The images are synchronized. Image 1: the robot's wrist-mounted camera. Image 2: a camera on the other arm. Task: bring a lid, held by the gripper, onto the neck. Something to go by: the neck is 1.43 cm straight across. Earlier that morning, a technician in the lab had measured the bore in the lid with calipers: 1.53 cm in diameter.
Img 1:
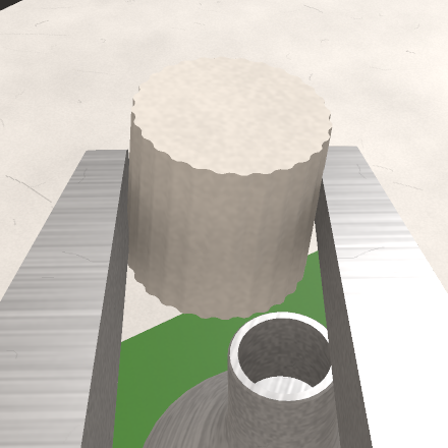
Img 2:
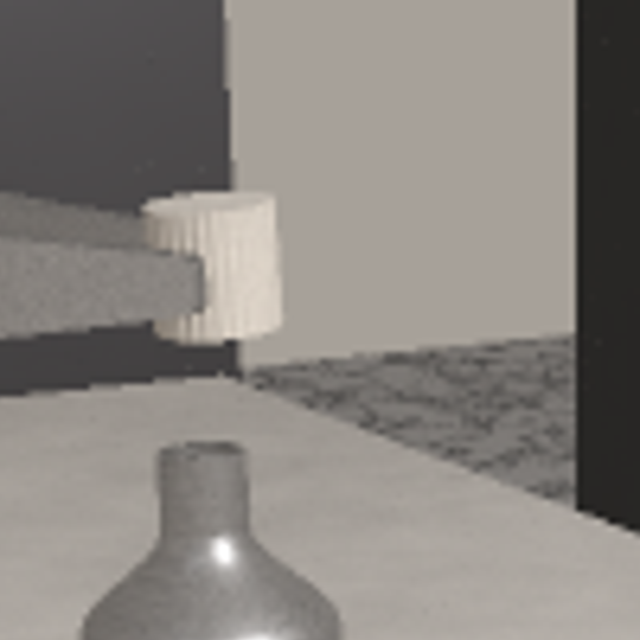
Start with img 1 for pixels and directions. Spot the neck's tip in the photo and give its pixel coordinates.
[284, 354]
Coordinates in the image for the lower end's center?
[216, 250]
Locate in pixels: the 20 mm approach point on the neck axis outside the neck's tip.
[289, 236]
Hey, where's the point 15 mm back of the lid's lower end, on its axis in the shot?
[228, 145]
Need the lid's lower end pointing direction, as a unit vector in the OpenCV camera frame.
[-0.08, 0.83, 0.55]
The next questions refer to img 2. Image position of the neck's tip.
[201, 450]
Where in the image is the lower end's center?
[219, 326]
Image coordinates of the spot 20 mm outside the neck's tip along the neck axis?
[194, 322]
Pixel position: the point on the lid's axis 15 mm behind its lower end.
[210, 231]
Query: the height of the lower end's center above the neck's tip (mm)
18.3 mm
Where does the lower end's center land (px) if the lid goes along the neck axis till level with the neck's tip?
[224, 440]
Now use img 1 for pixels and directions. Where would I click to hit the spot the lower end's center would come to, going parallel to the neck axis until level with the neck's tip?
[218, 356]
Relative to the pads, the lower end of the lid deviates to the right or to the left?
Left
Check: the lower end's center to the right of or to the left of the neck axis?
Left
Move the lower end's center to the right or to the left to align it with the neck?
Right
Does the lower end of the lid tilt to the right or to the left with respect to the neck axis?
Left
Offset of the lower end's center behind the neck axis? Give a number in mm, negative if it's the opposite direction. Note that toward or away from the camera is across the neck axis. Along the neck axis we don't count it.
-0.5
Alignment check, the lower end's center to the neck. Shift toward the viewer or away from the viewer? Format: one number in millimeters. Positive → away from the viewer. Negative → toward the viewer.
0.5
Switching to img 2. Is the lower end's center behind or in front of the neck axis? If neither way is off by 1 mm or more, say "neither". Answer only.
Behind
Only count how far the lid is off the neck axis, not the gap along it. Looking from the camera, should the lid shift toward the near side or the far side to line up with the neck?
Near side
